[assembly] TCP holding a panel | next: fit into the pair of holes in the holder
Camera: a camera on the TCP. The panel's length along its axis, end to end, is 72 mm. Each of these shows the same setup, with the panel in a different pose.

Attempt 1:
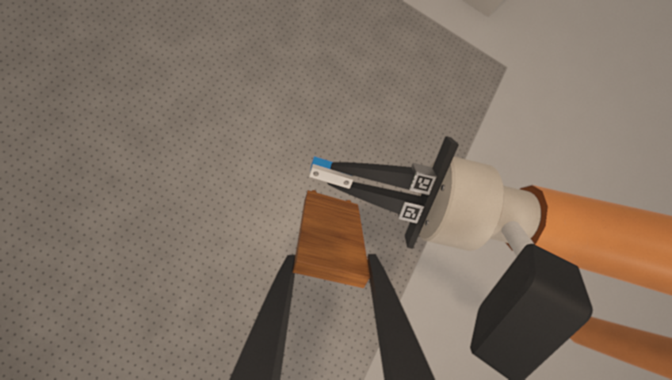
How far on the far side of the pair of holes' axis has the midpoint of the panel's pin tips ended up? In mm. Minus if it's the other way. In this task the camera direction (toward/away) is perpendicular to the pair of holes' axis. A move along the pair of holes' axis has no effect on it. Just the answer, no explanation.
0.0
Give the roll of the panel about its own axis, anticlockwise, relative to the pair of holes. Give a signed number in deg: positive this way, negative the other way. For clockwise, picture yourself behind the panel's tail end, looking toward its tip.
0
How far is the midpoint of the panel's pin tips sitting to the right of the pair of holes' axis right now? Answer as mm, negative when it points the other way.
0.0
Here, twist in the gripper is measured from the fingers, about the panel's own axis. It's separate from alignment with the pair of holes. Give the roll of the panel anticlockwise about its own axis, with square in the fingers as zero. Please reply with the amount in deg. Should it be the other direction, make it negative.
-19
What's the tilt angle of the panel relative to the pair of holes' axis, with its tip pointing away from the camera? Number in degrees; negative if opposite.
0
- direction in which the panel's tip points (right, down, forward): [-0.03, -0.48, 0.88]

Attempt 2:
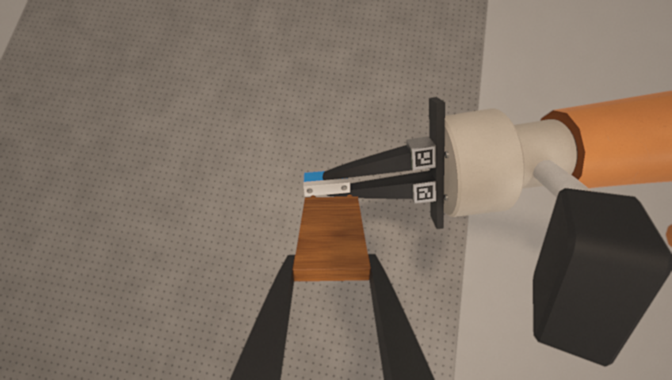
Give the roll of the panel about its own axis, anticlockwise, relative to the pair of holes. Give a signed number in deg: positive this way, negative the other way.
-3
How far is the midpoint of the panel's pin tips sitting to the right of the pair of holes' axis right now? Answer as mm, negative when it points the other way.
2.6
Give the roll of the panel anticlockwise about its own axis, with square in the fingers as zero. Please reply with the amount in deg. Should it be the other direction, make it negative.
0
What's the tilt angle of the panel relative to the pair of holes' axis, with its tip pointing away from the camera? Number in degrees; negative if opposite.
0
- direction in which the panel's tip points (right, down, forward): [-0.03, -0.48, 0.88]

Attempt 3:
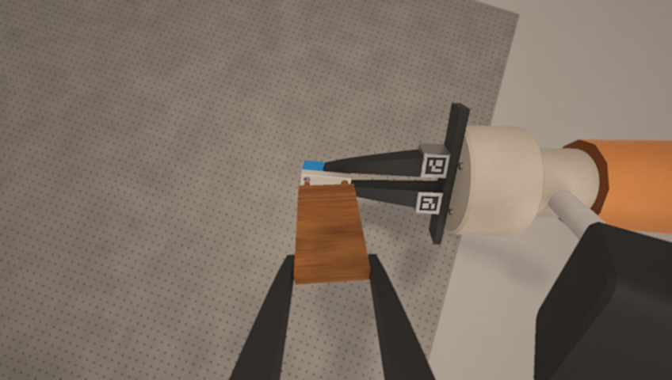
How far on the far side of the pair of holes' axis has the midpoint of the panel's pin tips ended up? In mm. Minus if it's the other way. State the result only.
-0.1
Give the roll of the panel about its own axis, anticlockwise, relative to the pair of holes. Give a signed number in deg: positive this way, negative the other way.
6
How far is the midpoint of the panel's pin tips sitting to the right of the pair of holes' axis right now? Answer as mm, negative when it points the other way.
0.0
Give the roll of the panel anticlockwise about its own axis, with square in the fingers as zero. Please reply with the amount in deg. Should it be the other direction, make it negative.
0
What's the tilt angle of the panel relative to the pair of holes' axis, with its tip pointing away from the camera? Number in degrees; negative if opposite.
-11
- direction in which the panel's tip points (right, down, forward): [-0.08, -0.64, 0.76]
